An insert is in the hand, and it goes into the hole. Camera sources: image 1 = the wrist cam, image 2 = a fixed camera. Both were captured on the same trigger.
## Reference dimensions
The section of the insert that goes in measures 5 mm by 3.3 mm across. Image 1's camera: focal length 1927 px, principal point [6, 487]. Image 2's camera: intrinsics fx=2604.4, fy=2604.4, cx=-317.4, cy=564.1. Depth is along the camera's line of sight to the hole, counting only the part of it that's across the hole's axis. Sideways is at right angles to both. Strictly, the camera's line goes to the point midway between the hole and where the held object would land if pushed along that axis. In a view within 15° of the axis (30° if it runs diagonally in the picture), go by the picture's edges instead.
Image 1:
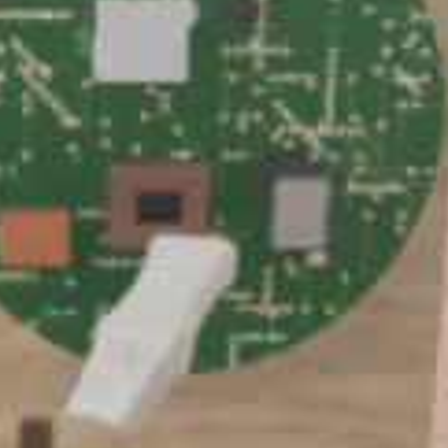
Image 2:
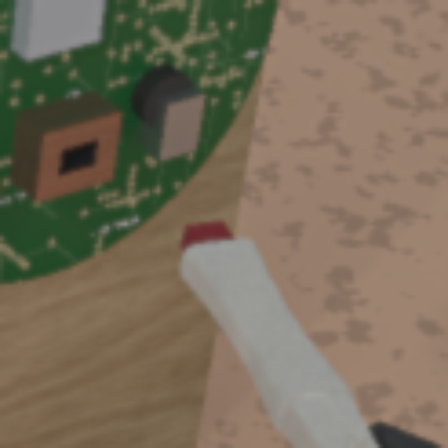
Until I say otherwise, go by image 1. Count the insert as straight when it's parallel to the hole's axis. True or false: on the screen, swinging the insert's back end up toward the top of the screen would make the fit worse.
False
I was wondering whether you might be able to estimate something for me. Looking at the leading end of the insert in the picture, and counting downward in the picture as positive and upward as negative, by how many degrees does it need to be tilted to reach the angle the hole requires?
+4°
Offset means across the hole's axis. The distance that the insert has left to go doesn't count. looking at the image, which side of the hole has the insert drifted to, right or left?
right
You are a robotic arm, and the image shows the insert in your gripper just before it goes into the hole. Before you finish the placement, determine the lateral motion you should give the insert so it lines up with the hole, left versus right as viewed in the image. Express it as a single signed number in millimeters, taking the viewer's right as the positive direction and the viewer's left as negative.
-3.6 mm
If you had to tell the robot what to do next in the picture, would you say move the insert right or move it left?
I'd say move it left.
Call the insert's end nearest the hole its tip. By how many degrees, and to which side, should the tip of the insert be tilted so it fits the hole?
13° to the left
